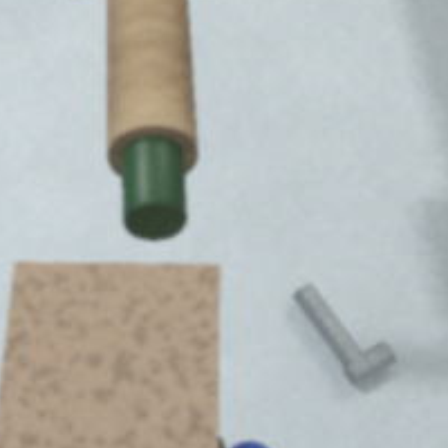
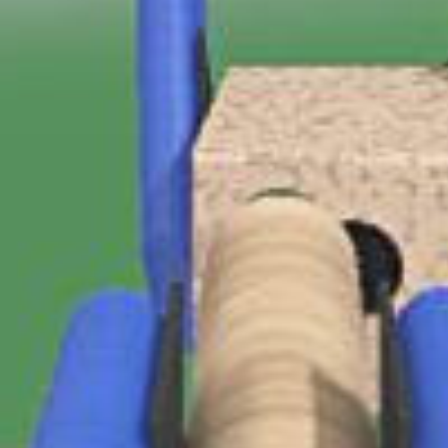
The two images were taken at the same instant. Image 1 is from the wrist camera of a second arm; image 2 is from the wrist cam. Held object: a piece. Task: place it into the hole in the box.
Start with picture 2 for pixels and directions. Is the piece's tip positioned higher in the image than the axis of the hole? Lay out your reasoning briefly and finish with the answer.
Tip at [279, 235], hole at [353, 269]
Gap along the axis ≈ 8.0 mm
Pushed straight in, it lands at [286, 208]
Its miss has a component of 59.6 px up in the image
Scale that way ≈ 12.85 px/mm
Offset = 59.6 / 12.85 = 4.6 mm
Final answer: yes

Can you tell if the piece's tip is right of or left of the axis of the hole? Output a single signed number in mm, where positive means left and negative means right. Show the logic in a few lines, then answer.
Tip at [279, 235], hole at [353, 269]
Gap along the axis ≈ 8.0 mm
Pushed straight in, it lands at [286, 208]
Its miss has a component of 67.7 px left
Scale that way ≈ 13.21 px/mm
Offset = 67.7 / 13.21 = 5.1 mm
Final answer: 5.1

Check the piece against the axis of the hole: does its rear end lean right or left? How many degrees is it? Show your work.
Tip at [279, 235]
30 mm back along its center line: [280, 362]
If it were straight, that would be at [249, 361]
The difference has a component of 31.4 px right
At about 16.59 px/mm, that's 31.4 / 16.59 = 1.9 mm
Its rear end leans asin(1.9 / 30) = 4° that way, so its tip points left
Final answer: right, 4 degrees
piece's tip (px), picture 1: [155, 222]
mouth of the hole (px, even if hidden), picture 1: [107, 305]
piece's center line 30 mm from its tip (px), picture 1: [148, 30]
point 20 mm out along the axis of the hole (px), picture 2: [344, 347]
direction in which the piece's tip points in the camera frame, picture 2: [-0.01, -0.16, 0.99]
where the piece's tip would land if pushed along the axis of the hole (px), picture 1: [152, 282]

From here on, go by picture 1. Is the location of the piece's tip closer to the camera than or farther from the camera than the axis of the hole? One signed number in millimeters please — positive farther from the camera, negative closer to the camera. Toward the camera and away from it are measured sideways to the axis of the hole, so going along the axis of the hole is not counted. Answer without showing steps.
-5.0

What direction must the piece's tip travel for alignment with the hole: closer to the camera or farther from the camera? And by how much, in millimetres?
farther, 5.0 mm
